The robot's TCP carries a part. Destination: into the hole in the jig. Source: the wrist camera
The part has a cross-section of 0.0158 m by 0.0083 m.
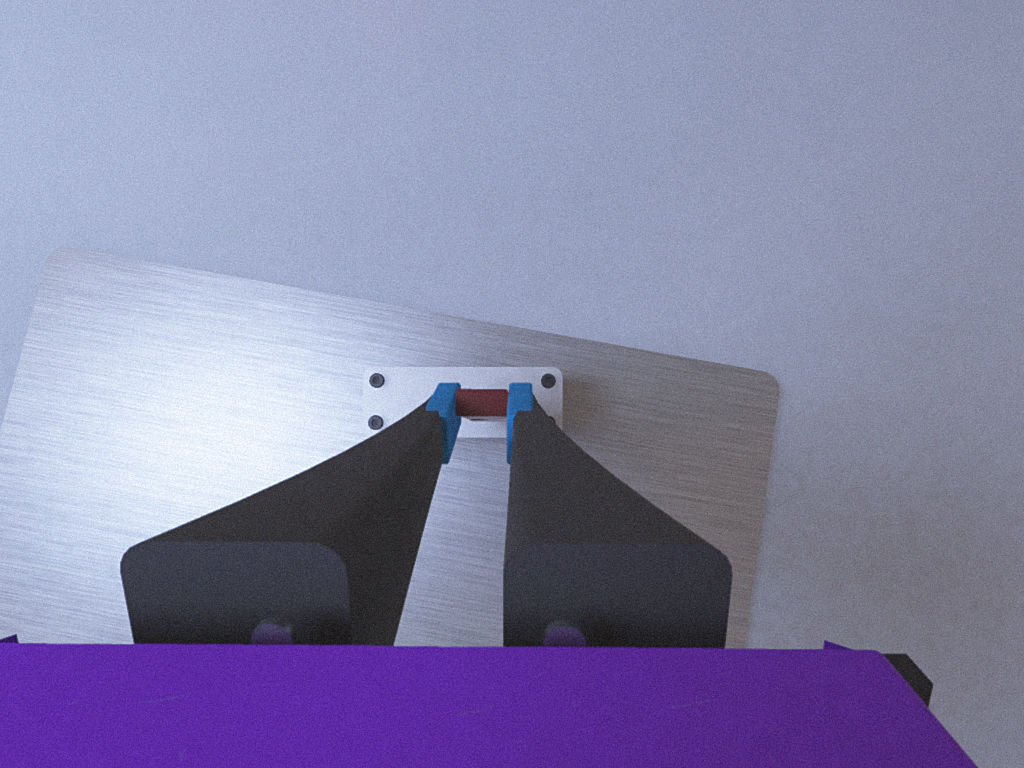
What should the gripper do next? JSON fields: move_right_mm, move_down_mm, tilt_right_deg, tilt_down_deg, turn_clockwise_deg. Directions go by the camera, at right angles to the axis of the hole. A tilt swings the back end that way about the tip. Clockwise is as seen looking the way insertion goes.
{"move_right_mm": 0.0, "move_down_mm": -0.3, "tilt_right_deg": 0, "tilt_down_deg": 0, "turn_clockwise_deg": 0}

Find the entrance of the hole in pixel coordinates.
(490, 408)

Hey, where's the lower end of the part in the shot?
(488, 407)

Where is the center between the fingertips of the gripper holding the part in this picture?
(485, 403)

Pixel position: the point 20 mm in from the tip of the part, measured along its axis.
(485, 405)

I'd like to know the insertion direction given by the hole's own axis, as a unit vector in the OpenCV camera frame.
[0.01, 0.10, 0.99]

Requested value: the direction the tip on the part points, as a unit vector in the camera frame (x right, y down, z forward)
[0.01, 0.10, 0.99]

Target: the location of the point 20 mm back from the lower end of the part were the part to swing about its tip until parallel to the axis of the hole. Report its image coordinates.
(485, 405)

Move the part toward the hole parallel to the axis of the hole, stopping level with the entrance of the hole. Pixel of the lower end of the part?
(490, 409)

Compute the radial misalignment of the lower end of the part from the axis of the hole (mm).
0.3
